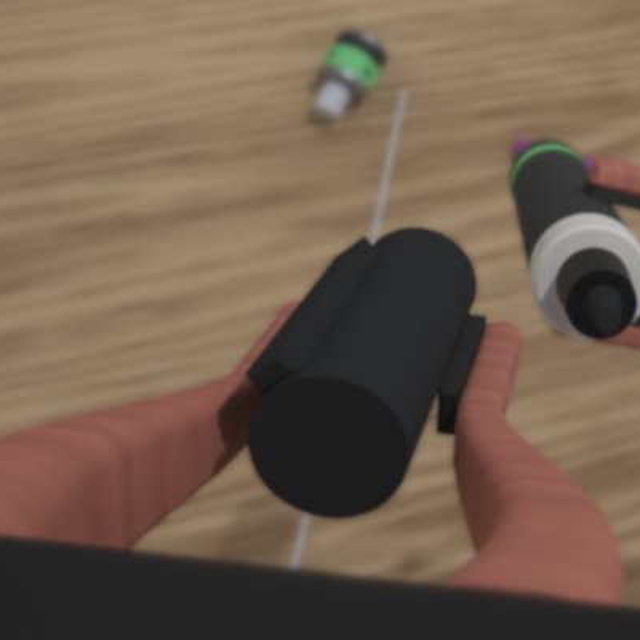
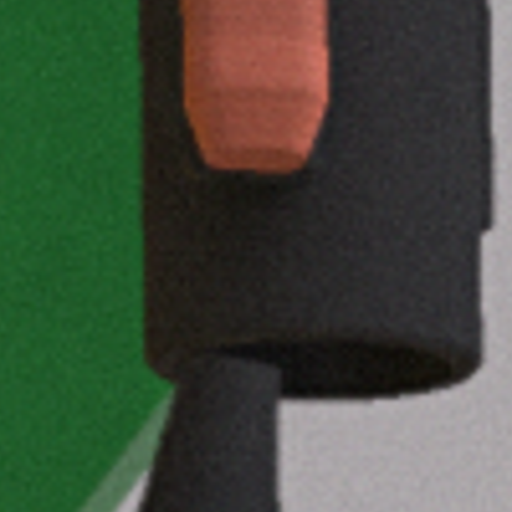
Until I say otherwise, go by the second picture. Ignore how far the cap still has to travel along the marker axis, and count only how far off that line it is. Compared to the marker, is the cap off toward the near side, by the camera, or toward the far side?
Toward the far side, 23 mm.
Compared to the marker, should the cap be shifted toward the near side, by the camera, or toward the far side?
Toward the near side, 23 mm.
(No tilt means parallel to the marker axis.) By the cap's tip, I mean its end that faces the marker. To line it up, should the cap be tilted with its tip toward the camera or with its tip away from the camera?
Tilt it 9° with its tip away from the camera.
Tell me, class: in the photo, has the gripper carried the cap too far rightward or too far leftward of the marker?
It has carried it too far rightward.
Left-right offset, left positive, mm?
-3 mm
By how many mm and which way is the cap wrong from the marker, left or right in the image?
3 mm right
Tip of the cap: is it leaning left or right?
Right.
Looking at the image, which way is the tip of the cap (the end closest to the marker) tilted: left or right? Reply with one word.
right
